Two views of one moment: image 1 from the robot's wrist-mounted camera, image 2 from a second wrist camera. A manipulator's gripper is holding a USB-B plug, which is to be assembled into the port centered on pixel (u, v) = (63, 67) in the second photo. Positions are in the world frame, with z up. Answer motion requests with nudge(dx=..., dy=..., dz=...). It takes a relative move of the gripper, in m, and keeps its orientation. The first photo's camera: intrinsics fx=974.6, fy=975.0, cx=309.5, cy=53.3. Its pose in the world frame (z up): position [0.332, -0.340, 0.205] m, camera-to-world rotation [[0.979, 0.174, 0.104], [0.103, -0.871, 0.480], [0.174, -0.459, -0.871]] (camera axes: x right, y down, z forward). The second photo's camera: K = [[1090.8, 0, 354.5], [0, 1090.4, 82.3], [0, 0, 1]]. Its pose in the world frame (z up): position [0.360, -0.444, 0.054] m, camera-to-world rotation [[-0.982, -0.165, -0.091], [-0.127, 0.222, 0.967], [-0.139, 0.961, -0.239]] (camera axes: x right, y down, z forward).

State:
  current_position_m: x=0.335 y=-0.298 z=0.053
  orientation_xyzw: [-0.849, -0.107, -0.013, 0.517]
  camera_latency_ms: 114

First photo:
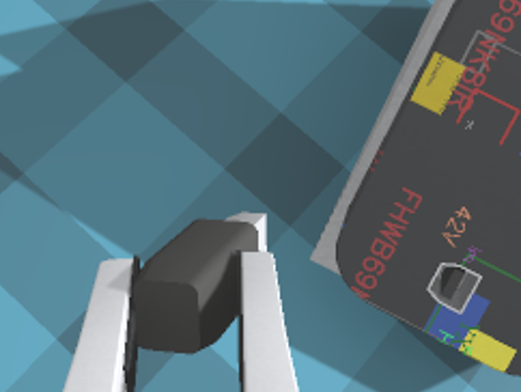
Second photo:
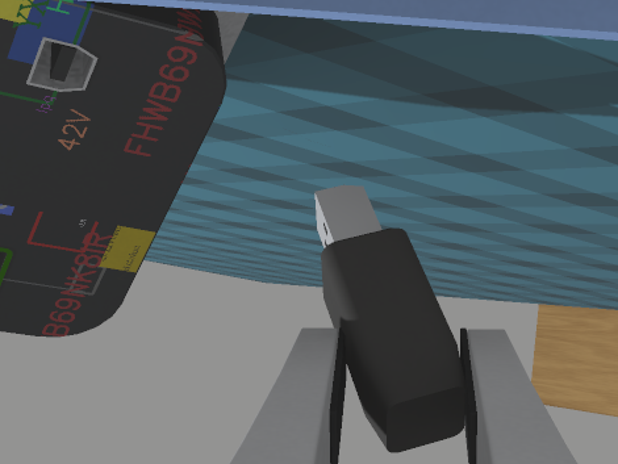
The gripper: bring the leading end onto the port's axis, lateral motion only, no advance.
nudge(dx=0.039, dy=-0.012, dz=0.001)
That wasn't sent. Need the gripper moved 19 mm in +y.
nudge(dx=0.000, dy=0.019, dz=0.000)
